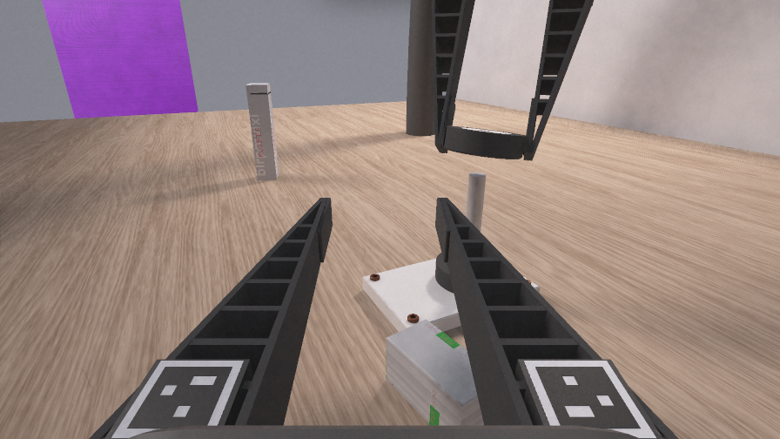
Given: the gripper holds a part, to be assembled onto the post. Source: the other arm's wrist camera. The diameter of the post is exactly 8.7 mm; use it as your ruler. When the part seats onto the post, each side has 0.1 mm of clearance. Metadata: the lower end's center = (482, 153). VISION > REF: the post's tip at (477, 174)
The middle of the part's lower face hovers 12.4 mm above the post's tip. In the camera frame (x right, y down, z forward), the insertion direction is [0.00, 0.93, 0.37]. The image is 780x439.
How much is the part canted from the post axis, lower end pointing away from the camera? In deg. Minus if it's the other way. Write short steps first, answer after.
If it were straight, the part would be seen about 77° from end-on
It's seen about 85° from end-on
Its tail end leans 85 - 77 = 8° further from the camera, so its lower end points nearer to the camera
Final answer: -8
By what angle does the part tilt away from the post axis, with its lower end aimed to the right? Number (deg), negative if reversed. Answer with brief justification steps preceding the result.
Lower end at (482, 153)
10 mm back along its center line: (485, 132)
If it were straight, that would be at (484, 132)
The difference has a component of 1.8 px to the right
At about 2.12 px/mm, that's 1.8 / 2.12 = 0.8 mm
Its tail end leans asin(0.8 / 10) = 5° that way, so its lower end points to the left
Final answer: -5
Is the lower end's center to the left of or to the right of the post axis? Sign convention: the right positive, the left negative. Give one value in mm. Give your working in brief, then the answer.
Lower end at (482, 153), post at (477, 174)
Gap along the axis ≈ 12.4 mm
Pushed straight on, it lands at (480, 177)
Its miss has a component of 2.8 px to the right
Scale that way ≈ 2.02 px/mm
Offset = 2.8 / 2.02 = 1.4 mm
Final answer: 1.4
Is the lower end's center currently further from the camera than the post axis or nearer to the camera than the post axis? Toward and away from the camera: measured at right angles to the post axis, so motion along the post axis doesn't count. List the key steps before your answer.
Lower end at (482, 153), post at (477, 174)
Gap along the axis ≈ 12.4 mm
Pushed straight on, it lands at (480, 177)
Its miss has a component of 2.6 px nearer to the camera
Scale that way ≈ 0.55 px/mm
Offset = 2.6 / 0.55 = 4.7 mm
Final answer: nearer
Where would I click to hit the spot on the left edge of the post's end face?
(468, 174)
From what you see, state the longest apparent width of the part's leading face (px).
78
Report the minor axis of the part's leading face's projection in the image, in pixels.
7
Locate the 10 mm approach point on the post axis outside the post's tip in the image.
(479, 155)
